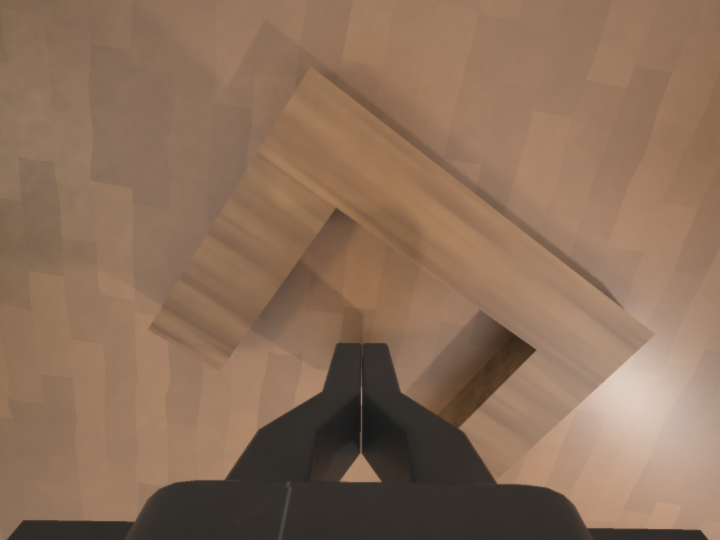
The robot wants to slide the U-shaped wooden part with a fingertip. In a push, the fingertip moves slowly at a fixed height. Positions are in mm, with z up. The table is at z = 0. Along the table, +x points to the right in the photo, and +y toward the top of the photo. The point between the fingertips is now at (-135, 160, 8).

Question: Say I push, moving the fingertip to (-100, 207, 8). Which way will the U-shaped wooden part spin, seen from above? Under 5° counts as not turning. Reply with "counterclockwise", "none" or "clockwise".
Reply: none

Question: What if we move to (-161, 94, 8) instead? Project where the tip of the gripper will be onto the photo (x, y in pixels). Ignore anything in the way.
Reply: (287, 534)

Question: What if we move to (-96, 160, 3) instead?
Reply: (489, 364)

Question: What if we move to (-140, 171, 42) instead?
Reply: (337, 420)
